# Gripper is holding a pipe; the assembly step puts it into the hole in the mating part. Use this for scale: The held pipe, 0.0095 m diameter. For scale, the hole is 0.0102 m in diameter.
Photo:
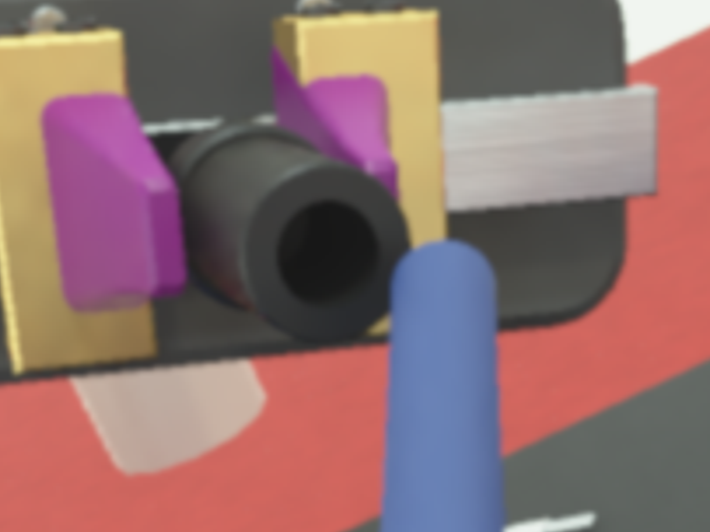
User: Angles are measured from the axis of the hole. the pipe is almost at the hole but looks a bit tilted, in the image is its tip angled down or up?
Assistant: its tip is angled up.
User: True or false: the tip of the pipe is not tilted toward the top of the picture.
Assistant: False
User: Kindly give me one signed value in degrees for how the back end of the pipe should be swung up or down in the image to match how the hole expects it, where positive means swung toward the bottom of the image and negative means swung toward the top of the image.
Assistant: -25°
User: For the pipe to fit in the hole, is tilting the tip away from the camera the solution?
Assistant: No
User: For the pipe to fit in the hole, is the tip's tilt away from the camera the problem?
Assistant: Yes
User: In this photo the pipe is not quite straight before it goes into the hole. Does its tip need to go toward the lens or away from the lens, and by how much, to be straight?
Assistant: Toward the lens, 8°
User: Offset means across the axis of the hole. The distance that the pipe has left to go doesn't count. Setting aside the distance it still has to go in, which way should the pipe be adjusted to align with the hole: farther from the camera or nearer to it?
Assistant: Nearer
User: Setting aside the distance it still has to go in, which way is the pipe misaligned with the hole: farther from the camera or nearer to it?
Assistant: Farther
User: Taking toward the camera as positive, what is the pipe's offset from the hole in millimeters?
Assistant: -8.4 mm
